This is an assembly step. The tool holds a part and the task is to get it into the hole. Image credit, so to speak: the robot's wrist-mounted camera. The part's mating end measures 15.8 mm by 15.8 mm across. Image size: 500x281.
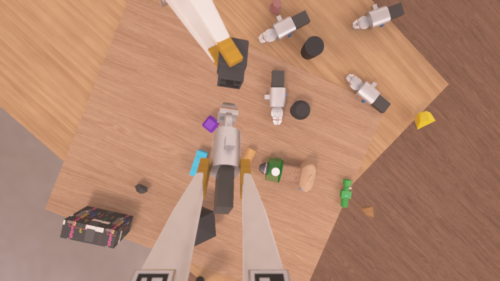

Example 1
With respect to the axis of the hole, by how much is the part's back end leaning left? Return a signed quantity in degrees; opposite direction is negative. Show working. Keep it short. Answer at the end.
Tip at [228, 105]
50 mm back along its center line: [225, 156]
If it were straight, that would be at [222, 161]
The difference has a component of 2.2 px right
At about 1.21 px/mm, that's 2.2 / 1.21 = 1.8 mm
Its back end leans asin(1.8 / 50) = 2° that way, so its tip points left
=> -2

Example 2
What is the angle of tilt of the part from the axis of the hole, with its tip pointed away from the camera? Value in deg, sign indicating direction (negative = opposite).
19

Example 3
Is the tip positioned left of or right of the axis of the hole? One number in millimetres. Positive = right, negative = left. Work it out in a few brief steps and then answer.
Tip at [228, 105], hole at [229, 83]
Gap along the axis ≈ 22.7 mm
Pushed straight in, it lands at [230, 82]
Its miss has a component of 0.2 px right
Scale that way ≈ 1.09 px/mm
Offset = 0.2 / 1.09 = 0.2 mm
=> 0.2

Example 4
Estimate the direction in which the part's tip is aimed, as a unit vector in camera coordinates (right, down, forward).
[0.00, -0.87, 0.49]
